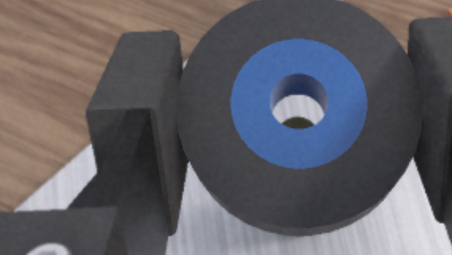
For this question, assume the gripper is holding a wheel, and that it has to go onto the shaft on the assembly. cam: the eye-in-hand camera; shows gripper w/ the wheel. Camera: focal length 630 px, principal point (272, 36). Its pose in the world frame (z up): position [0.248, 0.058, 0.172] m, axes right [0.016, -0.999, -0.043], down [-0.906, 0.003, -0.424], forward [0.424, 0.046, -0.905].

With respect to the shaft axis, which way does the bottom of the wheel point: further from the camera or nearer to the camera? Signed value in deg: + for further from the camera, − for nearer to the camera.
0
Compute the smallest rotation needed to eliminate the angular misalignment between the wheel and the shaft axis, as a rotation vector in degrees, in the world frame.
[-1, 0, 0]
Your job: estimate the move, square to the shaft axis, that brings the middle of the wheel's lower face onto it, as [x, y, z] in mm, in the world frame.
[-0.1, 0.1, 0.0]
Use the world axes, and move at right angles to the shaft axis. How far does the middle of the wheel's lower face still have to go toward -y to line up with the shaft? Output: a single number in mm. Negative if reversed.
-0.1
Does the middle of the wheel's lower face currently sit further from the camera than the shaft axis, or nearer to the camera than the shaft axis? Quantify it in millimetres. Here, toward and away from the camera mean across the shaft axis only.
0.0 mm
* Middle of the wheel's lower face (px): (297, 119)
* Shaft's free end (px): (297, 137)
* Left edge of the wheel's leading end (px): (185, 121)
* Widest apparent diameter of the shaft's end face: 44 px
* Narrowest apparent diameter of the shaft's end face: 42 px
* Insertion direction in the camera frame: [0.04, 0.42, 0.90]
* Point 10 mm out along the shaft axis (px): (297, 121)
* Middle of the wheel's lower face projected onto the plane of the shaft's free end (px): (298, 137)
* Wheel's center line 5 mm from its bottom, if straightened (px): (297, 110)
